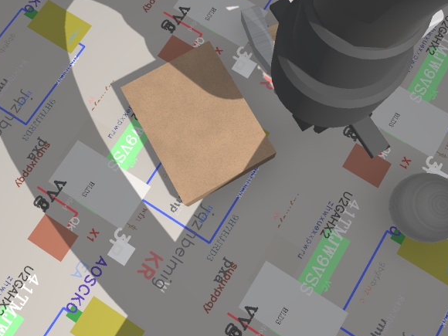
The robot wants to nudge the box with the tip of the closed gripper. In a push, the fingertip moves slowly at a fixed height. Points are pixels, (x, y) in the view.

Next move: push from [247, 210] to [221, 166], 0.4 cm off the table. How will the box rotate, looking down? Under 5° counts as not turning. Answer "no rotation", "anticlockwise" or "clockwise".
no rotation
